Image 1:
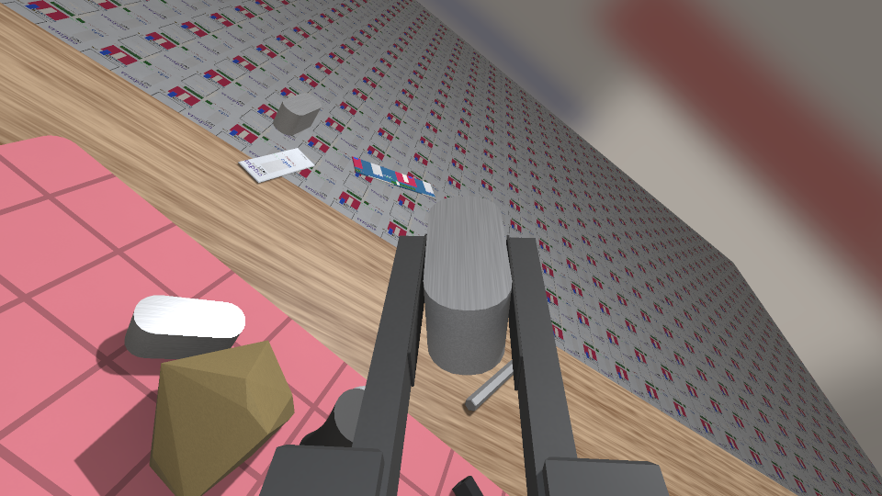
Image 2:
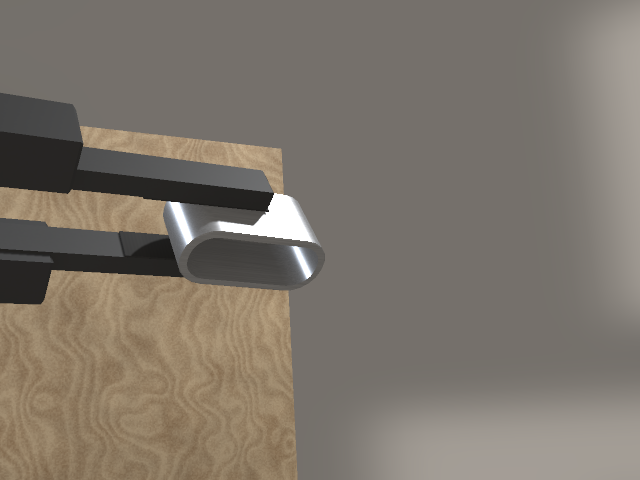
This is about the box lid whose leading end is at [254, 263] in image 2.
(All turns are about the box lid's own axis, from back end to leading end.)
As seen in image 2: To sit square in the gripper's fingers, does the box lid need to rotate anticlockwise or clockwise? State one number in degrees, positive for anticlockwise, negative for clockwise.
2
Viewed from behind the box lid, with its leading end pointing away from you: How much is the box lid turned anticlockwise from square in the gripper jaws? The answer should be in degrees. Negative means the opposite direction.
2
